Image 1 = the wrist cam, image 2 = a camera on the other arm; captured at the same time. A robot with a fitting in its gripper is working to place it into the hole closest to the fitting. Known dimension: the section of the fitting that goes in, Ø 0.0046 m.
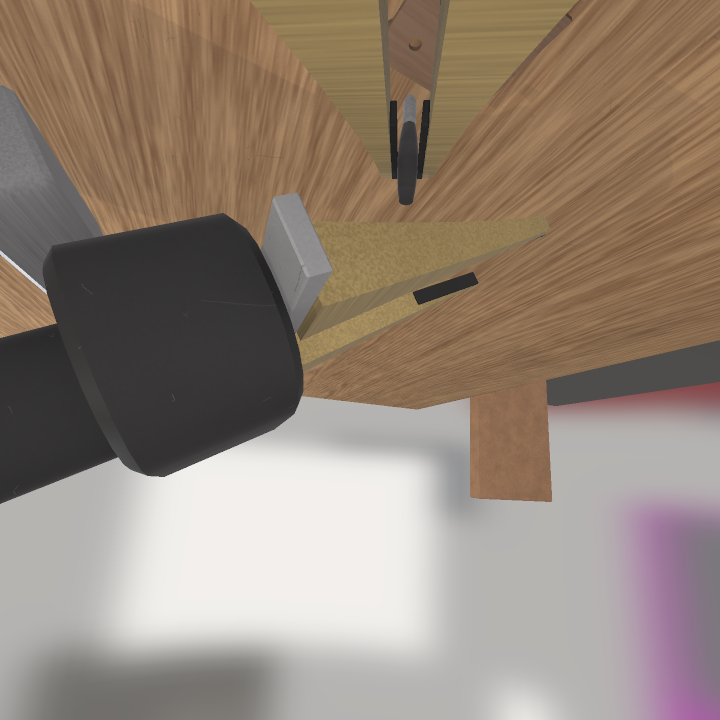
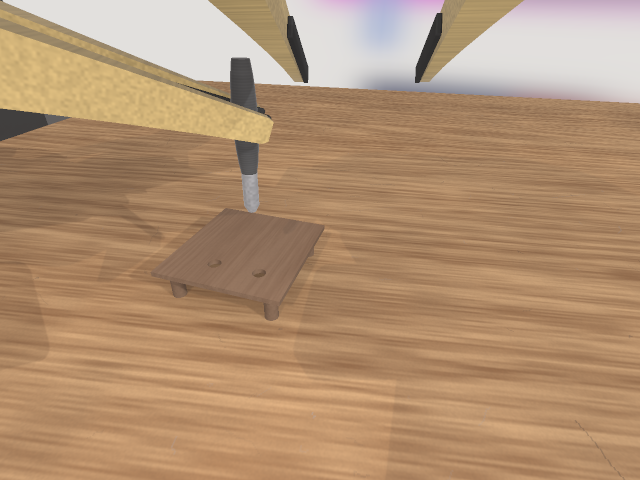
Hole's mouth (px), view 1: (415, 44)
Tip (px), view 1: (410, 97)
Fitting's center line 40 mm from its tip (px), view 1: (406, 194)
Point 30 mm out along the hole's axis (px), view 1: (412, 110)
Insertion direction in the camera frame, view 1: [0.06, -0.97, 0.25]
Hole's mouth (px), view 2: (259, 273)
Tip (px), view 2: (252, 210)
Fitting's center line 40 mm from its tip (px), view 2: (241, 68)
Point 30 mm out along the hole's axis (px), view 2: (253, 194)
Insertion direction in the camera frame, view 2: [-0.03, 0.85, 0.53]
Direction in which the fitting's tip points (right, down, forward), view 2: [-0.03, 0.85, 0.53]
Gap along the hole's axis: 25.0 mm
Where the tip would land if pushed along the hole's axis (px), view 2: (257, 275)
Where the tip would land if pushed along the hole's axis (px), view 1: (412, 42)
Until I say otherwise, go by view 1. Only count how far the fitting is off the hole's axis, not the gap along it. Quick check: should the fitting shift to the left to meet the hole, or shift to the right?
It should shift to the right.
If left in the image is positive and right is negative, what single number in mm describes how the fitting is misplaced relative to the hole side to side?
+1.1 mm
